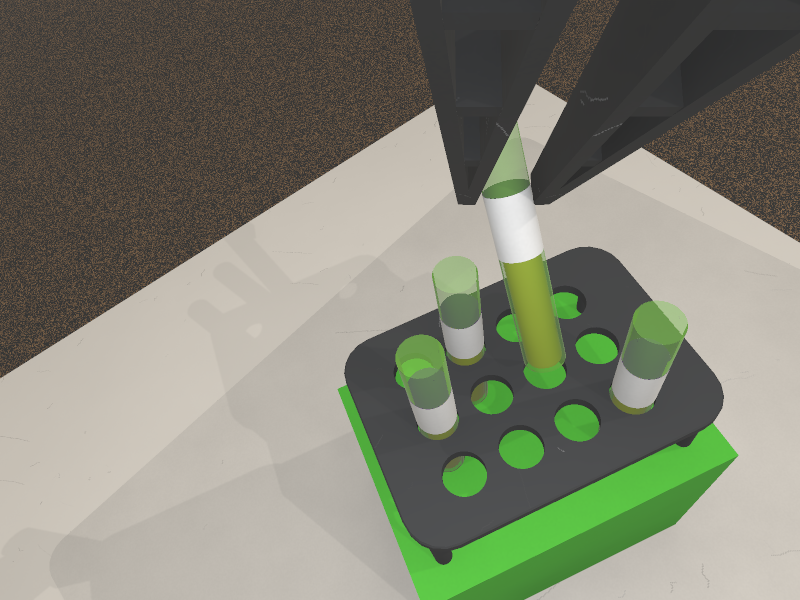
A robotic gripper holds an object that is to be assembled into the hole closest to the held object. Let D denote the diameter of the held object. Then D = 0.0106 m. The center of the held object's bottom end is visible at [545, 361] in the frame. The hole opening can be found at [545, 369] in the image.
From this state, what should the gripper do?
Swing the object's rear end 14 degrees right and 25 degrees to the near side, pivoting on its lower end. Move the object 0.9 mm to the far side. Then slide it straight in.
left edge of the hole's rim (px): [523, 367]
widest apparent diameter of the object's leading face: 38 px
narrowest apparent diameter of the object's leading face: 22 px
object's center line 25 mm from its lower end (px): [526, 276]
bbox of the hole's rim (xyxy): [523, 350, 566, 388]
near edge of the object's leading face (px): [542, 372]
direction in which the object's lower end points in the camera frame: [0.29, 0.85, 0.45]
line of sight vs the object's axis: 54 degrees

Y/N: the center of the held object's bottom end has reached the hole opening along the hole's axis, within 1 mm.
no
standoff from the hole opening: 6.4 mm
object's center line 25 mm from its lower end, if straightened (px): [550, 308]
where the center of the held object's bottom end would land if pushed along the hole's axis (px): [544, 372]
